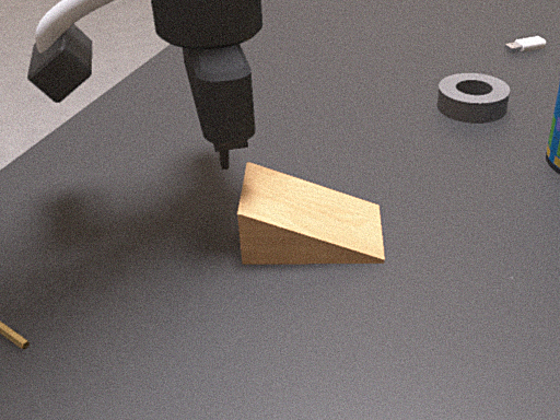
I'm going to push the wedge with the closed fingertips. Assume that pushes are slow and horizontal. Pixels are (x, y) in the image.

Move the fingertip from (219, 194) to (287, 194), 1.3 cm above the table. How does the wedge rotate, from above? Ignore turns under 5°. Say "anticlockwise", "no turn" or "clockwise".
clockwise
